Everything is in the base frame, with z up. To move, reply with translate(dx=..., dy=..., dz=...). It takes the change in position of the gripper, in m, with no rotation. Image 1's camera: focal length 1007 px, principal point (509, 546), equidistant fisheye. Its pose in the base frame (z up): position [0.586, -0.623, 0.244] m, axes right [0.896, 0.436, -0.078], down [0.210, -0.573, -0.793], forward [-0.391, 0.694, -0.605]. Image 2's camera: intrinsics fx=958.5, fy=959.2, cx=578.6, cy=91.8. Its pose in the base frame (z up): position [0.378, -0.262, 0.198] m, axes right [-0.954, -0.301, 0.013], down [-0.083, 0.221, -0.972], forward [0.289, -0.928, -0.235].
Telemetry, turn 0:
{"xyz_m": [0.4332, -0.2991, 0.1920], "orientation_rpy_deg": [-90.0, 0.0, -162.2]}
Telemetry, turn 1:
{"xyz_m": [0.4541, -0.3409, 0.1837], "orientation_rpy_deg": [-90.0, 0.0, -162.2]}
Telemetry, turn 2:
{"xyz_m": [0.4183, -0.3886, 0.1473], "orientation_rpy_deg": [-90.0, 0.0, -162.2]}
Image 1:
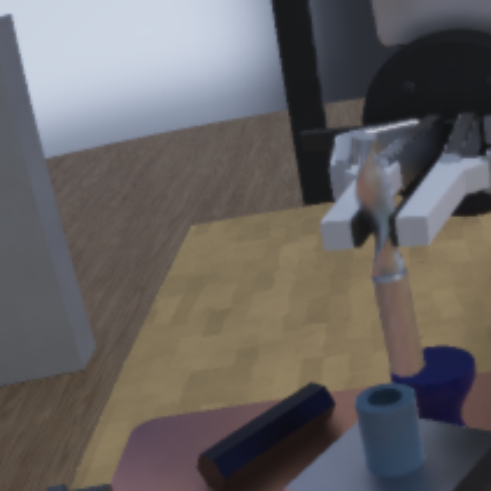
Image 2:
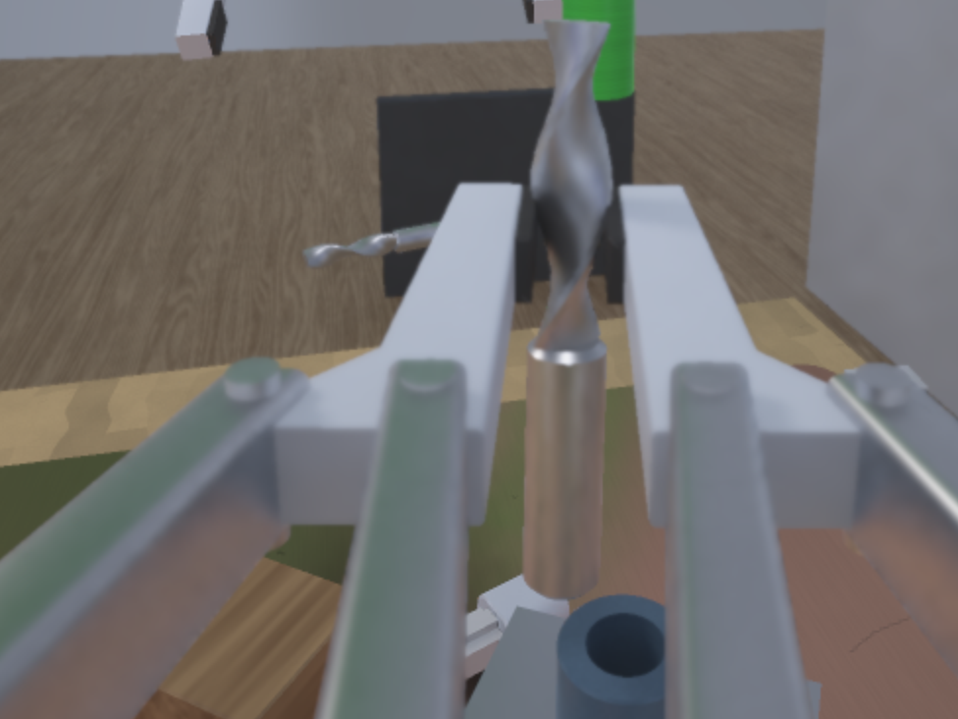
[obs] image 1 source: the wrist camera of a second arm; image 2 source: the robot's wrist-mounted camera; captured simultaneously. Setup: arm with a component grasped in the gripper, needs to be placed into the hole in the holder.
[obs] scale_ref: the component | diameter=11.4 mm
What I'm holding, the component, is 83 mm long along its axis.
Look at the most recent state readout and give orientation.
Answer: [-90.0, 0.0, -162.2]
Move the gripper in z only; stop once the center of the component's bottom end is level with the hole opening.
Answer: translate(dx=0.0000, dy=0.0000, dz=-0.0108)
